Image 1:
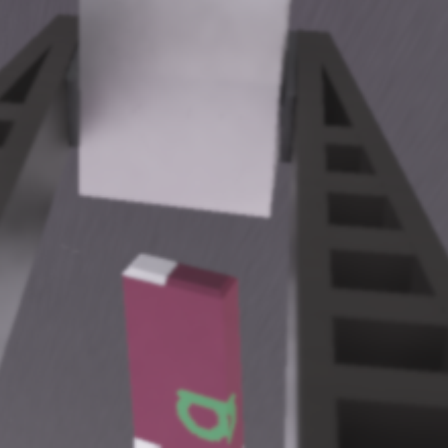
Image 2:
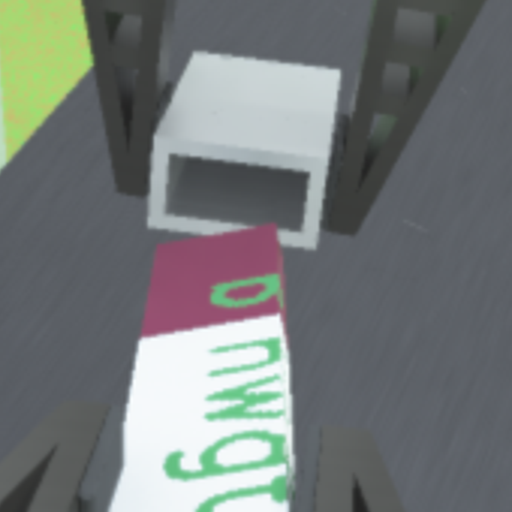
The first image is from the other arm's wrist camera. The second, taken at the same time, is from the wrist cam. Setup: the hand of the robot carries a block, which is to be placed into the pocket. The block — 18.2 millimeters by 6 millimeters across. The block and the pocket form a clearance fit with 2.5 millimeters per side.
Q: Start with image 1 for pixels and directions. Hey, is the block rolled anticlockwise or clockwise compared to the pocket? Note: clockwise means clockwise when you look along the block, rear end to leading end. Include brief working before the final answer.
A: Across its leading end, its midline runs from (135, 260) to (224, 282)
Matched to the pocket, that would run from (130, 269) to (228, 273)
So it's rolled about 17° anticlockwise
Answer: anticlockwise

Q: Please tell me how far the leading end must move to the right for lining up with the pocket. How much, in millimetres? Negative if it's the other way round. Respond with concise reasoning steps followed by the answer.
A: Leading end at (179, 271), pocket at (182, 175)
Gap along the axis ≈ 19.2 mm
Pushed straight in, it lands at (183, 170)
Its miss has a component of 0.4 px to the right
Scale that way ≈ 6.39 px/mm
Offset = 0.4 / 6.39 = 0.1 mm
Answer: -0.1

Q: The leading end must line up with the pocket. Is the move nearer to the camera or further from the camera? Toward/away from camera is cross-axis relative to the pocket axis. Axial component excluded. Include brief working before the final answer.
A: Image 1: leading end at (179, 271), pocket at (182, 175)
Image 2: leading end at (220, 249), pocket at (236, 193)
Let g be the gap along the axis, d the offset away from image 1's camera, and s the offset to the right in image 1
s ≈ 0.1 mm
In image 1 it looks 15.3 mm out along the axis: 0.84 g - 0.54 d = 15.3
In image 2 it looks 8.8 mm out along the axis: 0.39 g + 0.92 d - 0.02 s = 8.8
Solving: g = 19.1 mm, d = 1.5 mm
Answer: nearer

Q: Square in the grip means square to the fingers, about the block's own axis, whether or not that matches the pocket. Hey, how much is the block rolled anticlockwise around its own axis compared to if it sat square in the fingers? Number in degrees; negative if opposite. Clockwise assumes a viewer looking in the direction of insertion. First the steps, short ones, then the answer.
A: Across its leading end, its midline runs from (135, 260) to (224, 282)
Square in the fingers, that would run from (131, 267) to (228, 275)
So it's rolled about 14° anticlockwise
Answer: 14

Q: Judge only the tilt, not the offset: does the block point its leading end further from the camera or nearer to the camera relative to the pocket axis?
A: further

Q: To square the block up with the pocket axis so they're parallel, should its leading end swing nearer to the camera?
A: yes

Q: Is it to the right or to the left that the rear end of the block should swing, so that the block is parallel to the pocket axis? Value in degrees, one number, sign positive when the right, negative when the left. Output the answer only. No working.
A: -5

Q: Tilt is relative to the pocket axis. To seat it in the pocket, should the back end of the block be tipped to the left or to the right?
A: left
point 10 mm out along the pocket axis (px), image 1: (180, 229)
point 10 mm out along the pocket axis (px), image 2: (229, 217)
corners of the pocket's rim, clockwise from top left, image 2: (168, 153), (310, 171), (302, 233), (164, 214)
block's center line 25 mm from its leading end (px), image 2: (216, 318)
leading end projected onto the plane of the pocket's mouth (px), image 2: (234, 201)
